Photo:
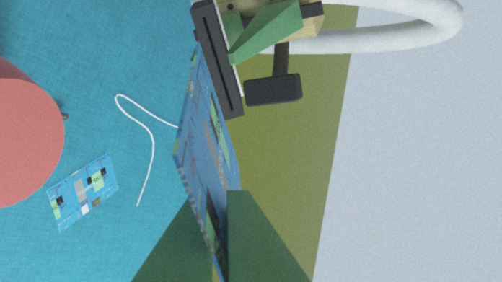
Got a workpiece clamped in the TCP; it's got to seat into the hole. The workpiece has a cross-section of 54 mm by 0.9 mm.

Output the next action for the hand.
It's lined up and straight, so guide it straight in.

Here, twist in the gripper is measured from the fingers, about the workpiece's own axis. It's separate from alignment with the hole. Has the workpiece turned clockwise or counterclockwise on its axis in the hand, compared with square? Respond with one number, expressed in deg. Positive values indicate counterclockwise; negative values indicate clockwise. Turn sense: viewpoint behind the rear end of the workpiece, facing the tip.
16

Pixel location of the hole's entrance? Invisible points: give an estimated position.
(218, 65)

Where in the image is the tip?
(219, 107)

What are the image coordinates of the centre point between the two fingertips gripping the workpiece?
(220, 201)

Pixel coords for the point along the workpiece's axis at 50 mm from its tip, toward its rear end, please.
(220, 174)

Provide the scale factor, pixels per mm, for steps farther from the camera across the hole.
1.8

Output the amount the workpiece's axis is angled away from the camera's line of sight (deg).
22°

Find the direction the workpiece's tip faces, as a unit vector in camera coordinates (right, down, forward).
[-0.04, -0.34, 0.94]

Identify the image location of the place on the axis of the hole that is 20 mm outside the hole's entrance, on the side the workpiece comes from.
(218, 76)

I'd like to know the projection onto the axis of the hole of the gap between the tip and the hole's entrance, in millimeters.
62 mm

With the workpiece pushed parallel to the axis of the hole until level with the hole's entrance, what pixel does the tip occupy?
(218, 65)

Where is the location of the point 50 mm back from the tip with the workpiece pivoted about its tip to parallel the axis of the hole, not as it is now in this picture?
(220, 174)
